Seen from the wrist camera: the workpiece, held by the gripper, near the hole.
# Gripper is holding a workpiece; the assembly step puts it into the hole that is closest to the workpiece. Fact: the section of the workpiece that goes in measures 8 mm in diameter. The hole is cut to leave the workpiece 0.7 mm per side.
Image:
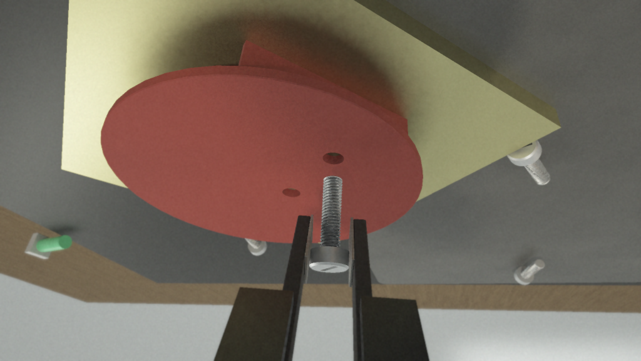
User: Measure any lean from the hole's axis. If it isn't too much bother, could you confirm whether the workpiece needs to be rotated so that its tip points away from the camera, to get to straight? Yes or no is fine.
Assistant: Yes

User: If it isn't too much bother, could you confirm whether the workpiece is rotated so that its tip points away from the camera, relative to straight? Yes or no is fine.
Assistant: No

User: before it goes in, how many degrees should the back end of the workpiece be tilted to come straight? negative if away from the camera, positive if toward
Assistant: +5.7°
